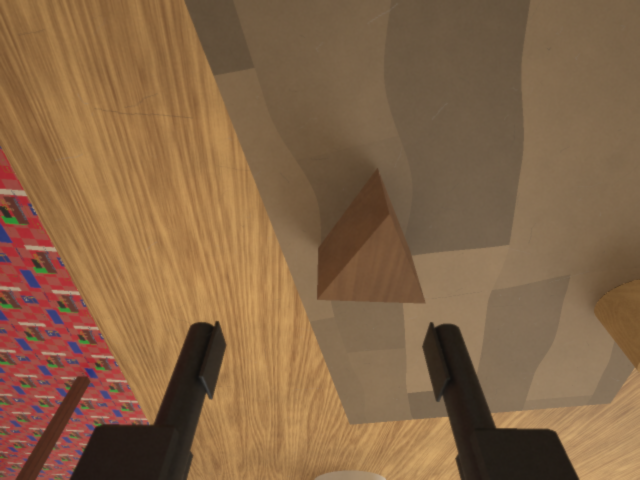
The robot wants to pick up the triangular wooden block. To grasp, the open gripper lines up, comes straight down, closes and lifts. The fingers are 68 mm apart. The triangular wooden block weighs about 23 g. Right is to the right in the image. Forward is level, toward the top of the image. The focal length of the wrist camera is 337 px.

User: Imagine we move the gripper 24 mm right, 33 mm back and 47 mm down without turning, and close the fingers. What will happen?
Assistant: The fingers miss it, and close on air.

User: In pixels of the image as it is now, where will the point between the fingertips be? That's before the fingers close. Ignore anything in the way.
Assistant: (372, 293)
